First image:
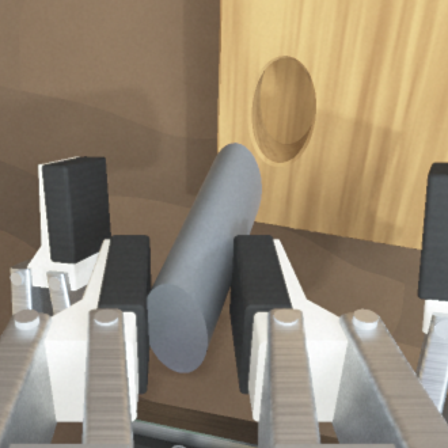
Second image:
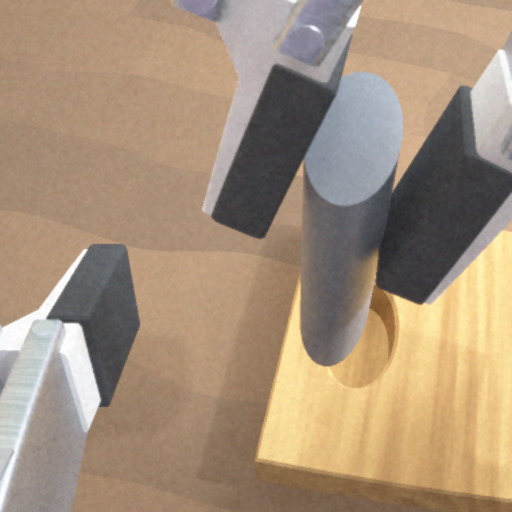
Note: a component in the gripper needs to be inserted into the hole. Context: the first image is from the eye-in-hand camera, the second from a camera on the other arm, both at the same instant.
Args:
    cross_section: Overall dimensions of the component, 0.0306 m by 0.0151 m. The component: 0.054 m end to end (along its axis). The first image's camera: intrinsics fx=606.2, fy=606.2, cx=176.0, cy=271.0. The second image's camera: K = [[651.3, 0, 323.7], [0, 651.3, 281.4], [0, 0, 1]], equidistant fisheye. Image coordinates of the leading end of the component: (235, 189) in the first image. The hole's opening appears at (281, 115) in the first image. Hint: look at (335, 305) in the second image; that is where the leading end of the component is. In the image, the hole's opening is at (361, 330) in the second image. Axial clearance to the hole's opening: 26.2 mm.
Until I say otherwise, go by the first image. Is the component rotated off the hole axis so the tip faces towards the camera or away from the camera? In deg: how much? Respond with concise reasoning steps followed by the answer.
Tip at (235, 189)
50 mm back along its center line: (181, 317)
If it were straight, that would be at (180, 307)
The difference has a component of 9.3 px away from the camera
At about 2.95 px/mm, that's 9.3 / 2.95 = 3.2 mm
Its back end leans asin(3.2 / 50) = 4° that way, so its tip points towards the camera
Final answer: 4° towards
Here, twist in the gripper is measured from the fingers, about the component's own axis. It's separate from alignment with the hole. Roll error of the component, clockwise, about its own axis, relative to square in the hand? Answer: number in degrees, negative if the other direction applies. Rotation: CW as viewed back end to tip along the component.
-3
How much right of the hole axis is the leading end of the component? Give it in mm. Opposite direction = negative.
-3.3
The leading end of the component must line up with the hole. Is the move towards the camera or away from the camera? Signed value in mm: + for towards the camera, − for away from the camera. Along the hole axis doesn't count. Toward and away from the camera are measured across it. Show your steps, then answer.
The first image: tip at (235, 189), hole at (281, 115)
The second image: tip at (335, 305), hole at (361, 330)
Let g be the gap along the axis, d the offset away from the first image's camera, and s the offset to the right in the first image
s ≈ -3.3 mm
In the first image it looks 23.3 mm out along the axis: 0.47 g + 0.89 d + 0.02 s = 23.3
In the second image it looks 4.5 mm out along the axis: 0.53 g - 0.81 d - 0.24 s = 4.5
Solving: g = 26.1 mm, d = 12.5 mm
Final answer: 12.5
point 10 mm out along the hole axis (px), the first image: (274, 130)
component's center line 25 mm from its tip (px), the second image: (342, 240)
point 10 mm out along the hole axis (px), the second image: (365, 310)
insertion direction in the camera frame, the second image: [-0.05, 0.59, 0.81]
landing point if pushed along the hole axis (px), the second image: (328, 361)
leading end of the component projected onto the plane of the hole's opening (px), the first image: (255, 144)
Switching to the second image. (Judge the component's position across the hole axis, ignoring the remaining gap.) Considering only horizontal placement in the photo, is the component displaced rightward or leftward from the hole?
It's displaced leftward.
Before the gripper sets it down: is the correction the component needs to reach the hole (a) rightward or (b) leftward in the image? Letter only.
a
